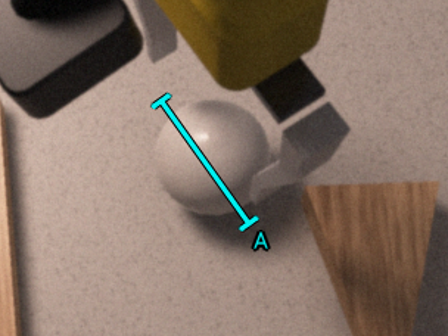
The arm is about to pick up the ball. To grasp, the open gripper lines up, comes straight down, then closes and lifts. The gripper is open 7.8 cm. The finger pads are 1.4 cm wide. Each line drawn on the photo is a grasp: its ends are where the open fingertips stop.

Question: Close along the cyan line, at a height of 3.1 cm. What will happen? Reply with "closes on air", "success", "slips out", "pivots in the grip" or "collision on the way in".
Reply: success
